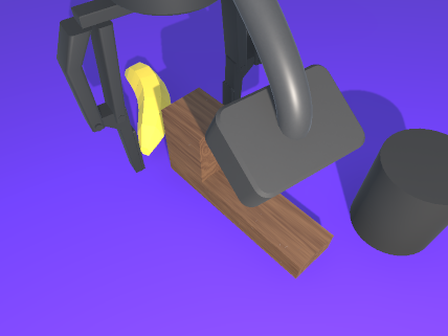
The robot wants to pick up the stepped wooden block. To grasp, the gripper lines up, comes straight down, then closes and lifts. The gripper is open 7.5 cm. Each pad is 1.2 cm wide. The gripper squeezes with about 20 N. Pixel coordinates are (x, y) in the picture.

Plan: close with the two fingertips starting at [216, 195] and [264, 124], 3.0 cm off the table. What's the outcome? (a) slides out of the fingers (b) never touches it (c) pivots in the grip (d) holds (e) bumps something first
b
